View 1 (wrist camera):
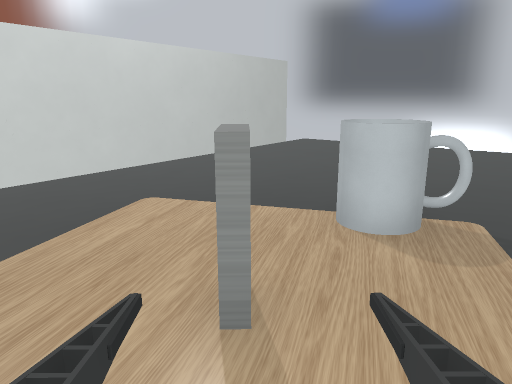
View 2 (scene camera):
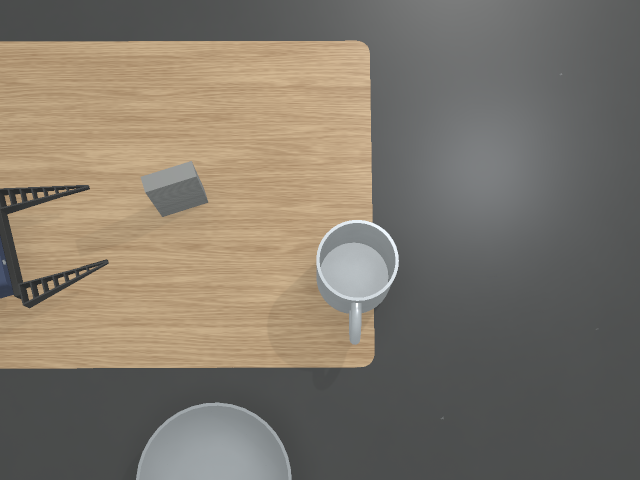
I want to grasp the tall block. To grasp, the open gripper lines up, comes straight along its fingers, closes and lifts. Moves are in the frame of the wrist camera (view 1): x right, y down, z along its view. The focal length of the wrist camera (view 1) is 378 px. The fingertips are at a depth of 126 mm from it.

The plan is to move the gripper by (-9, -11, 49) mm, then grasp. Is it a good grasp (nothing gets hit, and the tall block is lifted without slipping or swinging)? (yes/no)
no

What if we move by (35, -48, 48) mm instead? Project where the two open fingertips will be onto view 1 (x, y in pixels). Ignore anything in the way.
(249, 164) and (414, 164)
